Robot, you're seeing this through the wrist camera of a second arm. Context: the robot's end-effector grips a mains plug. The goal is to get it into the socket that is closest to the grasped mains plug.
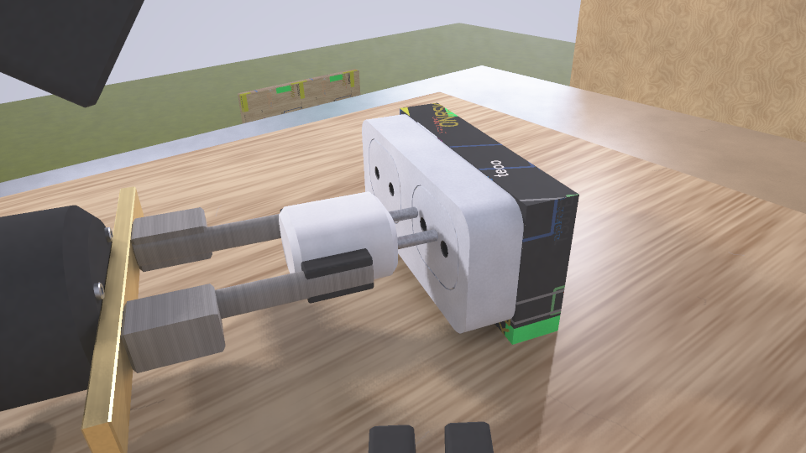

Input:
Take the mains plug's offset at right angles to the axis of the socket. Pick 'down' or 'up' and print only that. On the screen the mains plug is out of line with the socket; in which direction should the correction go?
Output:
down

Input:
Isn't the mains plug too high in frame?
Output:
Yes
